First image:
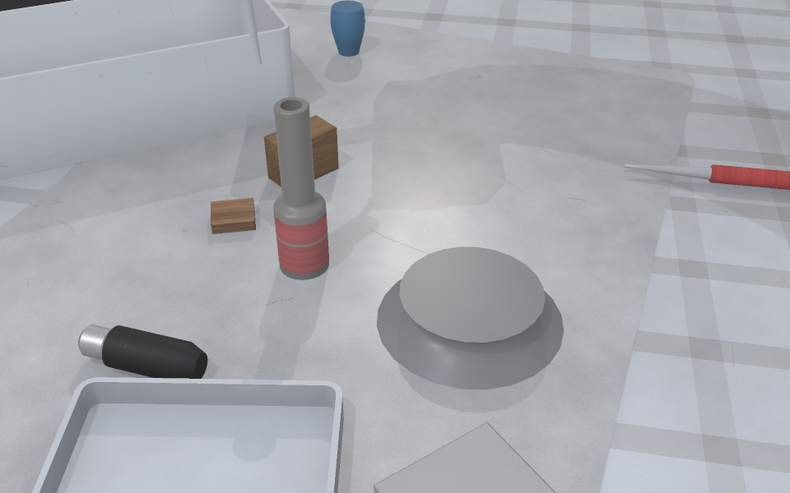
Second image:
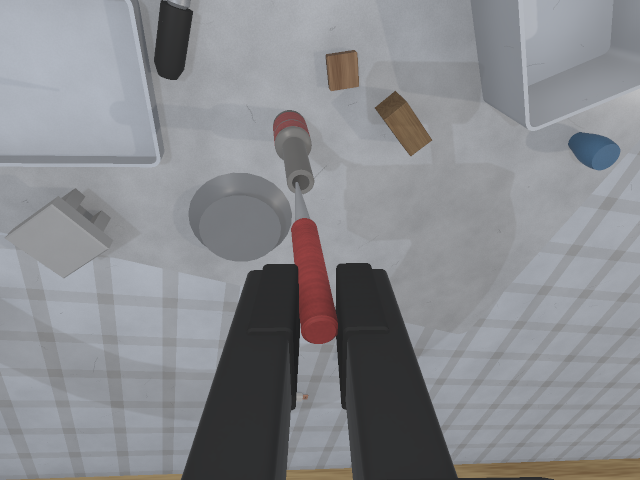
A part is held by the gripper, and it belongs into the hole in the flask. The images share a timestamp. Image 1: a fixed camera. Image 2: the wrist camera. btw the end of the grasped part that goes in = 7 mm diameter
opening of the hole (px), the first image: (291, 105)
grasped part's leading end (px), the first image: (260, 64)
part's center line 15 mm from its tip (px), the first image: (252, 29)
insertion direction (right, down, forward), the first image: [0.00, 0.79, 0.62]
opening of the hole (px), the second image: (300, 182)
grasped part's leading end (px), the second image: (296, 183)
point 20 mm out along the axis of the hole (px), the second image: (304, 201)
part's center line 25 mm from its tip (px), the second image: (300, 205)
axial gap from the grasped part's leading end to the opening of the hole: 20.8 mm
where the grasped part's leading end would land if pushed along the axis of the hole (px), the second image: (293, 164)
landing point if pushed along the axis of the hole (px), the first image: (265, 109)

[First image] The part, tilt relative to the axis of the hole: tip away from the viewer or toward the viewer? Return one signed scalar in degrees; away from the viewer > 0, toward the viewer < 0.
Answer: +1

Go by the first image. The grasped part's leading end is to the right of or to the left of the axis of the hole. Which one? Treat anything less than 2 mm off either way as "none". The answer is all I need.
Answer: left

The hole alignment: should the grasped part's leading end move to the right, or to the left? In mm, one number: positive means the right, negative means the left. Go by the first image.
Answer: +11.1

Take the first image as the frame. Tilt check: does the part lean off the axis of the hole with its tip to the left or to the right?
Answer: right

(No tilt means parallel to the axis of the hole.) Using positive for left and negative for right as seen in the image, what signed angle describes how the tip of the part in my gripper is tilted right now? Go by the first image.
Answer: -6°

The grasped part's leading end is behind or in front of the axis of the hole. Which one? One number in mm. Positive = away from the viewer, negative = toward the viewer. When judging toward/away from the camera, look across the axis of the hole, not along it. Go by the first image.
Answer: -2.4

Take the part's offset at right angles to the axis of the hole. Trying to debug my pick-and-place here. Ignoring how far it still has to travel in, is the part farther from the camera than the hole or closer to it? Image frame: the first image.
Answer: Closer

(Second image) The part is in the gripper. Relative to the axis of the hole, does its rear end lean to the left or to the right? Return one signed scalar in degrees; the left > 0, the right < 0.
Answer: 0

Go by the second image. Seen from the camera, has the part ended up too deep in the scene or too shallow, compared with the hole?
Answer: Too shallow
